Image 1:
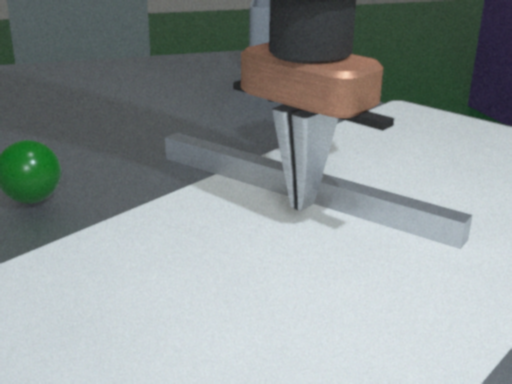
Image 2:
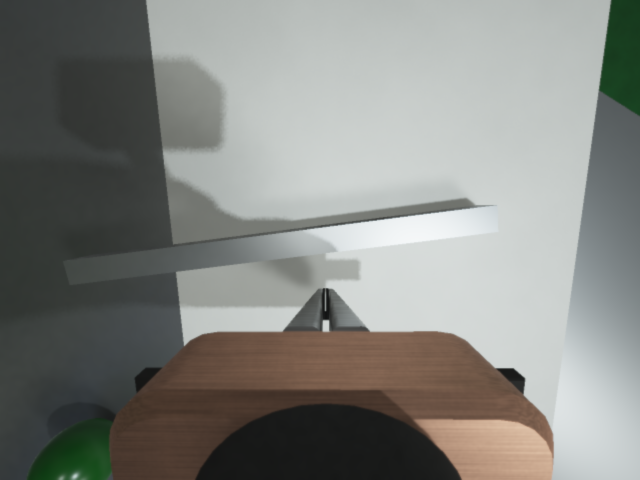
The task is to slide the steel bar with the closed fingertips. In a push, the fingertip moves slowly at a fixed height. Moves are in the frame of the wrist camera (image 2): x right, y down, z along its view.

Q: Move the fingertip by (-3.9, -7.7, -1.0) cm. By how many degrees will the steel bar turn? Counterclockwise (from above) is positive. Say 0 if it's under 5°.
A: 23

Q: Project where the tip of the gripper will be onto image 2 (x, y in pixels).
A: (264, 181)

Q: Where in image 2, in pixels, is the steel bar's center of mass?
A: (277, 244)

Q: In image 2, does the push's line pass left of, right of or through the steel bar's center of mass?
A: Right of it

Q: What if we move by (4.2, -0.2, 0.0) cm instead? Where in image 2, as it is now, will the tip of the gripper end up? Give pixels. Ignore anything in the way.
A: (387, 295)
